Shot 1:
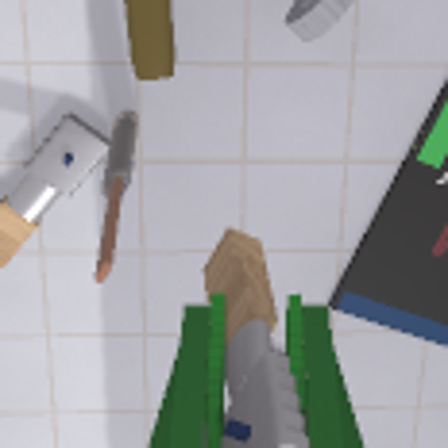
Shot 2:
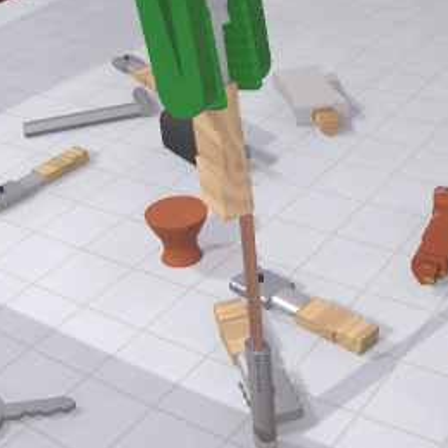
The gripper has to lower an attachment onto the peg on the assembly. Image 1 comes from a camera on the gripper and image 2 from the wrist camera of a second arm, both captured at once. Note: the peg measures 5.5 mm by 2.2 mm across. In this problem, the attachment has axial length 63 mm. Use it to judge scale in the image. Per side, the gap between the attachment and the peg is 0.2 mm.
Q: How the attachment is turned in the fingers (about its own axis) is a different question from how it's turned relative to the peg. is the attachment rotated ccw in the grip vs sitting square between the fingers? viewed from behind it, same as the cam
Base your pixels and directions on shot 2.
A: no
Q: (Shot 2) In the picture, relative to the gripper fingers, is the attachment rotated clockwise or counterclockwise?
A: It's rotated clockwise.
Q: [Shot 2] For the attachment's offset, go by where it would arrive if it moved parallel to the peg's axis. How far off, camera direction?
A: 29.7 mm too close to the camera.
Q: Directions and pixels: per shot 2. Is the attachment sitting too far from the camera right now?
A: No
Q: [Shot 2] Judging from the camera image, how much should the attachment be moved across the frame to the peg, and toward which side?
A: 3.8 mm toward the right
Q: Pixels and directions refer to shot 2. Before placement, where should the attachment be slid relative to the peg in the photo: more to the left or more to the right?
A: It should be slid more to the right.
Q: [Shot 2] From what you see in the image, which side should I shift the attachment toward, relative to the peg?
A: The right
